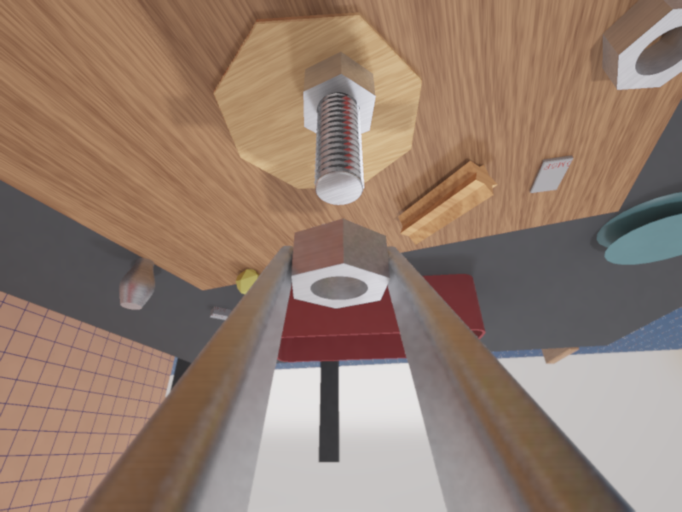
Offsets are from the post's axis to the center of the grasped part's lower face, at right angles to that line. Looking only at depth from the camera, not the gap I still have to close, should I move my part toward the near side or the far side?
Toward the near side.
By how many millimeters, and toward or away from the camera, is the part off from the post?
4.4 mm away from the camera.
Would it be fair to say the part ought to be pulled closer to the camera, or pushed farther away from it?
pulled
